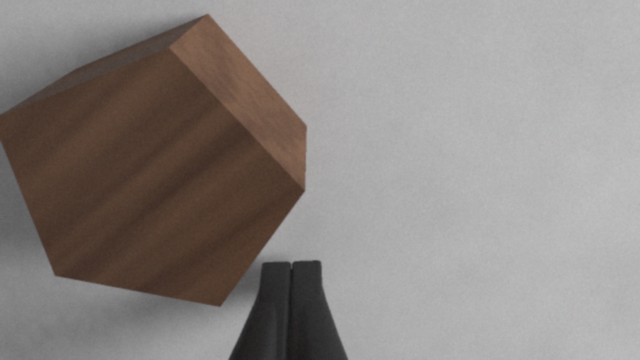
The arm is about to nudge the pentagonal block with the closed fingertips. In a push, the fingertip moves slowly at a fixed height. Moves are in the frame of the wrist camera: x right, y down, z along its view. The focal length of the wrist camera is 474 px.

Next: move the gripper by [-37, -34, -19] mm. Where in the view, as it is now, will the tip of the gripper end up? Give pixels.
[150, 165]

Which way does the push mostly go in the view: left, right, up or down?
left

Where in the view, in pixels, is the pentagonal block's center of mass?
[173, 160]

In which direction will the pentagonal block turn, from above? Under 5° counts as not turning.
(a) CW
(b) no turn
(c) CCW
a

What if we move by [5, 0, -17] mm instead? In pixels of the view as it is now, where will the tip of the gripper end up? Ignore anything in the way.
[308, 290]
